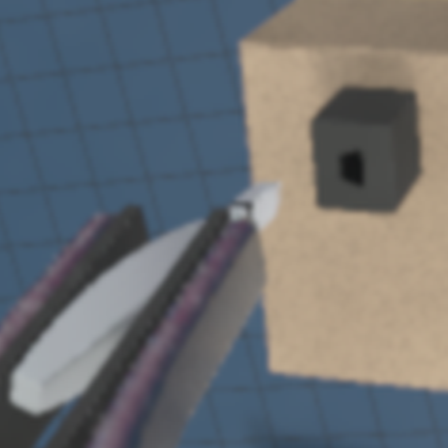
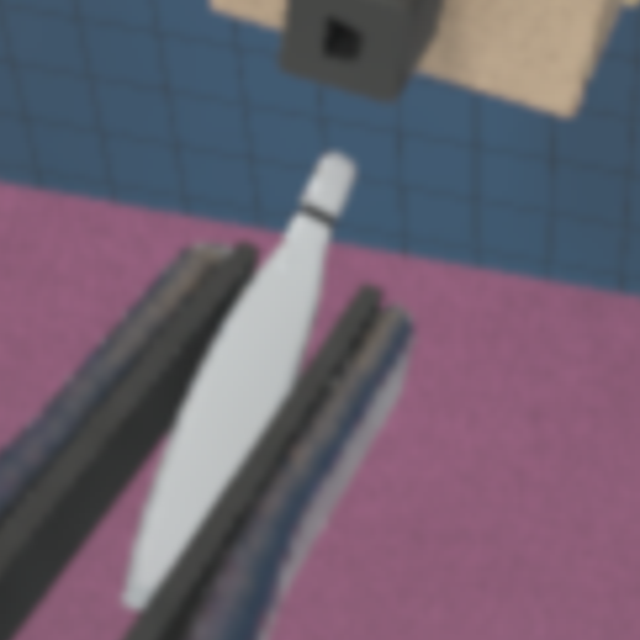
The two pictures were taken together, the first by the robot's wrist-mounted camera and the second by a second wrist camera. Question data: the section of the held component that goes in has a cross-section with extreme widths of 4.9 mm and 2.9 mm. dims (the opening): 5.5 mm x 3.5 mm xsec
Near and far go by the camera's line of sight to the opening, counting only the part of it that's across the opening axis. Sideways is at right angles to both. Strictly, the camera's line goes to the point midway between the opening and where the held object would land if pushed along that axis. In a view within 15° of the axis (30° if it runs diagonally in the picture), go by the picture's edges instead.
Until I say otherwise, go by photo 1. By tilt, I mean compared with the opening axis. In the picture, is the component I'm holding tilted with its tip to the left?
No
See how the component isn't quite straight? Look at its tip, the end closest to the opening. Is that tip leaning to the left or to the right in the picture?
Right
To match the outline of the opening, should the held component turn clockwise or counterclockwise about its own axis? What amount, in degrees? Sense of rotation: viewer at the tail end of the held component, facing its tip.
Hard to tell from this view: probably between 3° counterclockwise and 32° counterclockwise. I'd look again from closer, or from another side.
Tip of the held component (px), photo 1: [271, 192]
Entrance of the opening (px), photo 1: [351, 168]
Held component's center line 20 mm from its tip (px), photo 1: [144, 296]
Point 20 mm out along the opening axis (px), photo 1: [271, 266]
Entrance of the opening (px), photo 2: [342, 41]
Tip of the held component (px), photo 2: [338, 167]
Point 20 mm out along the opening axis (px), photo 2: [220, 219]
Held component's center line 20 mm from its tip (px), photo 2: [240, 394]
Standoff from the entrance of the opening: 11 mm
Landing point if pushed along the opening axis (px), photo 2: [393, 78]
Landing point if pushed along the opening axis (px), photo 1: [314, 146]
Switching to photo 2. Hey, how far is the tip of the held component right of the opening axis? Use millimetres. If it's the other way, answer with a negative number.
6
